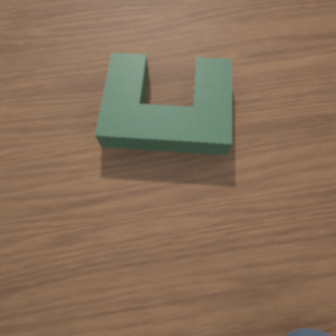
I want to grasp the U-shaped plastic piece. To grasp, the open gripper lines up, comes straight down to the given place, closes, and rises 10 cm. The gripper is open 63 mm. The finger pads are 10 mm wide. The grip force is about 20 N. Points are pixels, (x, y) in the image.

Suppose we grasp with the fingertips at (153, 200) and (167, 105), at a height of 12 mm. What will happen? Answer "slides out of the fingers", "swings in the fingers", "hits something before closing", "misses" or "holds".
holds
